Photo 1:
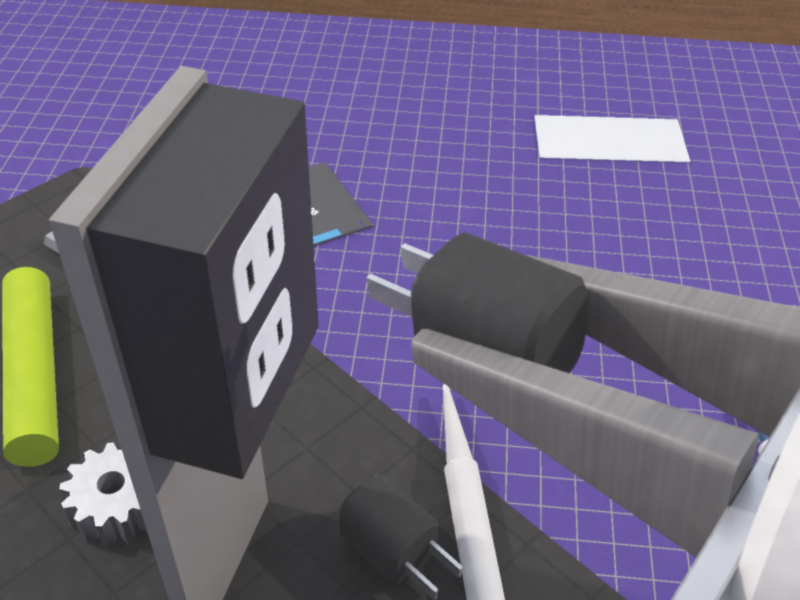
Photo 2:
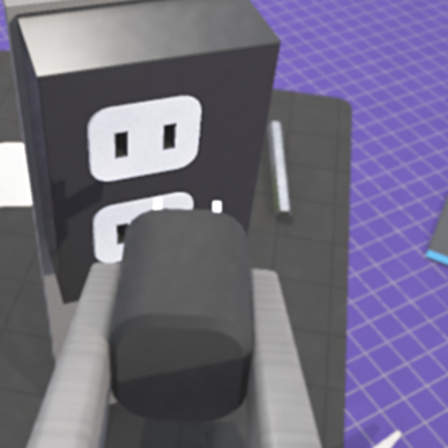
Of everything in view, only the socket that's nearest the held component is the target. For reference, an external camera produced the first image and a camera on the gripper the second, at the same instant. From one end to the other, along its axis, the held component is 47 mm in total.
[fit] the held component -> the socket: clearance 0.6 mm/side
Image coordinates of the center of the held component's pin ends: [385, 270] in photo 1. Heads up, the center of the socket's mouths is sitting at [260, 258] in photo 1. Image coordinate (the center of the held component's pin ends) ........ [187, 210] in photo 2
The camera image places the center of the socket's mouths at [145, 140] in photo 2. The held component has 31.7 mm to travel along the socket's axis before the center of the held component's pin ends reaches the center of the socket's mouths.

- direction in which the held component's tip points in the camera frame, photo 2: [0.04, -0.64, 0.76]
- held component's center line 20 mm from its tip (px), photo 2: [184, 272]
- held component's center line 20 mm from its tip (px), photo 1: [456, 300]

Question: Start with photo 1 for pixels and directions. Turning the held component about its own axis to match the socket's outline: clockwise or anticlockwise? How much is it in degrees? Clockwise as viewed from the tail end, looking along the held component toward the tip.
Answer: 0°
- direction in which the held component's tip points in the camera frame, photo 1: [-0.79, -0.35, 0.50]
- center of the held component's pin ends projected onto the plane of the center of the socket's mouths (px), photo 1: [259, 242]
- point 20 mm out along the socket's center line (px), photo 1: [338, 276]

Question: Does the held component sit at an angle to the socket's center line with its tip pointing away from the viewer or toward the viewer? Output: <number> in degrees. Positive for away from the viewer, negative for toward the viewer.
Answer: 20

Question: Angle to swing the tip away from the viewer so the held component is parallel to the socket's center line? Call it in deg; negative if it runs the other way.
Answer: -20

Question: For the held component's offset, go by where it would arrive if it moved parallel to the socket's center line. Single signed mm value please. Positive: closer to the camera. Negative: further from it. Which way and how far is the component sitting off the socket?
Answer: 3.7

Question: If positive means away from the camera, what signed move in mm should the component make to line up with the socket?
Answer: +3.7 mm
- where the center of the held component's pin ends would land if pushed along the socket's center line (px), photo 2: [146, 124]

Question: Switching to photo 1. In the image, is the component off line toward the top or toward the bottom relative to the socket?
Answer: Toward the top

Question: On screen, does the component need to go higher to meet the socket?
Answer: No

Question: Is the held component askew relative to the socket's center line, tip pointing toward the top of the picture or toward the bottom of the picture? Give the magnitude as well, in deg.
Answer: 9° up

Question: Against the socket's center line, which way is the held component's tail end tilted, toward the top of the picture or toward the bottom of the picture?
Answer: down
